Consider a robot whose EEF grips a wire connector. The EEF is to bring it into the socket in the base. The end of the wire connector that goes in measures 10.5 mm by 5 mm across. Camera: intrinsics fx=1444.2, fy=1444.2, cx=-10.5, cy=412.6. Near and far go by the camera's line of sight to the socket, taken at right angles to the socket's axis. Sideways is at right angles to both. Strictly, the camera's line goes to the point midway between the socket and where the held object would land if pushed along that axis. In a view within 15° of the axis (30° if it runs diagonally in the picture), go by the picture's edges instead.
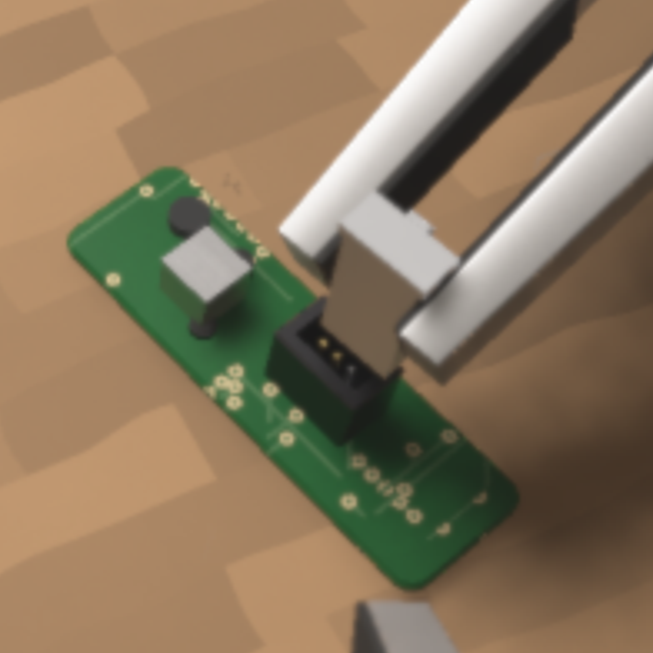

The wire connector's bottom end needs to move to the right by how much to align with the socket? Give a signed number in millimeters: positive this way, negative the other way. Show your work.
Tip at (366, 339), socket at (339, 350)
Gap along the axis ≈ 4.9 mm
Pushed straight in, it lands at (359, 357)
Its miss has a component of 20.9 px to the right
Scale that way ≈ 8.04 px/mm
Offset = 20.9 / 8.04 = 2.6 mm
So: -2.6

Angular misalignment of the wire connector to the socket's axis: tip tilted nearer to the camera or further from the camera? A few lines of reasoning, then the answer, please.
Tip at (366, 339)
20 mm back along its center line: (390, 267)
If it were straight, that would be at (399, 253)
The difference has a component of 16.2 px nearer to the camera
At about 7.59 px/mm, that's 16.2 / 7.59 = 2.1 mm
Its upper end leans asin(2.1 / 20) = 6° that way, so its tip points further from the camera
So: Further

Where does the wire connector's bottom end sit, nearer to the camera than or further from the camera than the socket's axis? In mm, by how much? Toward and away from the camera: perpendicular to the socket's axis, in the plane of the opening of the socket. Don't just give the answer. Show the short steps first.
Tip at (366, 339), socket at (339, 350)
Gap along the axis ≈ 4.9 mm
Pushed straight in, it lands at (359, 357)
Its miss has a component of 0.7 px nearer to the camera
Scale that way ≈ 6.85 px/mm
Offset = 0.7 / 6.85 = 0.1 mm
So: 0.1 mm nearer
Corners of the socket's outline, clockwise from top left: (294, 333), (324, 310), (385, 367), (354, 391)
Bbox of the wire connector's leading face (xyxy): [320, 299, 412, 379]
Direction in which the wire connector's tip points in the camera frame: [0.11, 0.35, 0.93]
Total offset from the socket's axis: 2.6 mm
